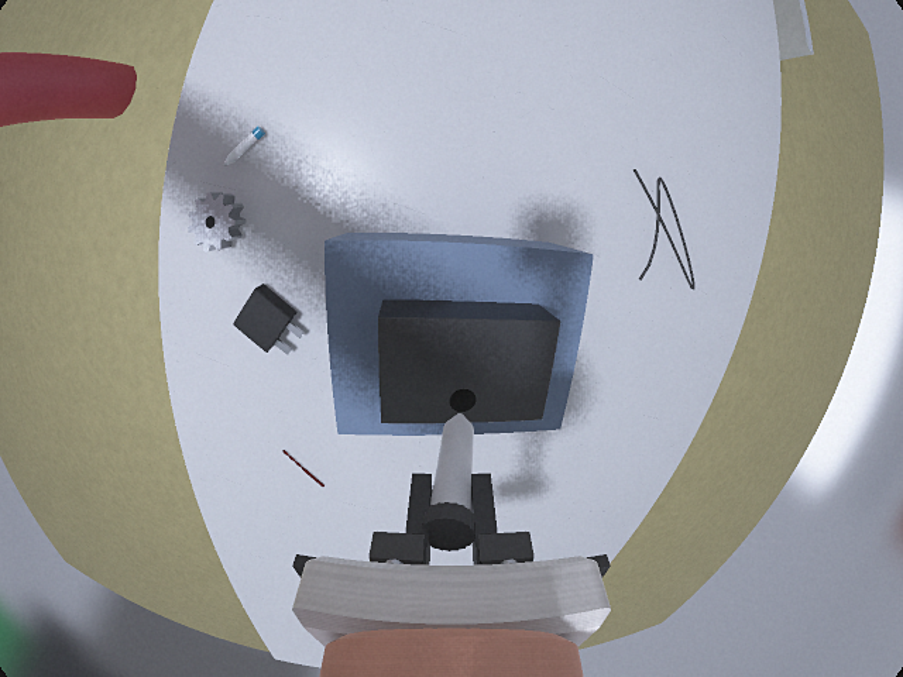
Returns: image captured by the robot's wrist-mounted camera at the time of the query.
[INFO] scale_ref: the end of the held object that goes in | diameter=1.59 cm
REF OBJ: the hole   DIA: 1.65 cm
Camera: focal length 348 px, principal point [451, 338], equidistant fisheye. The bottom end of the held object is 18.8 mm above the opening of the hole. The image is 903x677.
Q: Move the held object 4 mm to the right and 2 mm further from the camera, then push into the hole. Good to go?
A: Not yet. Tilt the held object's tail end 10 degrees to the right and 4 degrees further from the camera, pivoting on its tip. Then make that move, and slide it straight in.
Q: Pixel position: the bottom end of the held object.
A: [459, 416]
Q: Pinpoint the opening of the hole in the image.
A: [462, 400]
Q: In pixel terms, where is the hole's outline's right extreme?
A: [475, 397]
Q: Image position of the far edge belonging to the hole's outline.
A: [465, 411]
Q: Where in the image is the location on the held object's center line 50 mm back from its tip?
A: [453, 475]
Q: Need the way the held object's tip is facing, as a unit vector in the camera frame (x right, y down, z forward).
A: [0.07, -0.32, 0.94]
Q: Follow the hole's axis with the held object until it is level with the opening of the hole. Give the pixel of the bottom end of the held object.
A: [455, 399]
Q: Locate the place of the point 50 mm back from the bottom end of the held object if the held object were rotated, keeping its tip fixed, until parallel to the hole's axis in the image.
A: [475, 477]
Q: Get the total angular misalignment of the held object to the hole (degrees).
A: 11 degrees
